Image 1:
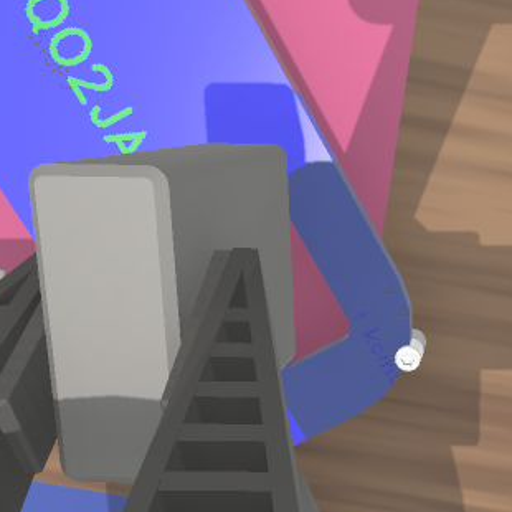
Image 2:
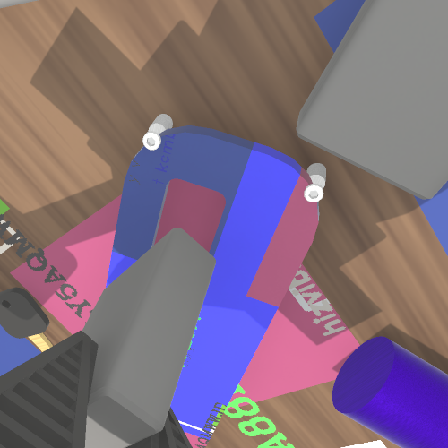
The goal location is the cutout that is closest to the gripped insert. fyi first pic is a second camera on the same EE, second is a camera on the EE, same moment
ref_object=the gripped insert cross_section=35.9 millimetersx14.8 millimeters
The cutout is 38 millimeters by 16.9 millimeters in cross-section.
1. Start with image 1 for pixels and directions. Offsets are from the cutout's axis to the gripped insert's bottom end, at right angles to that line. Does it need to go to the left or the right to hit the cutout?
left

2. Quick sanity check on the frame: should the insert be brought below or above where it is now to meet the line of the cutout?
Below

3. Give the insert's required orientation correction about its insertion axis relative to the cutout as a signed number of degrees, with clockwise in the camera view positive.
-28°

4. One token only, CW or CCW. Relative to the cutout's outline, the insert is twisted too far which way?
CW
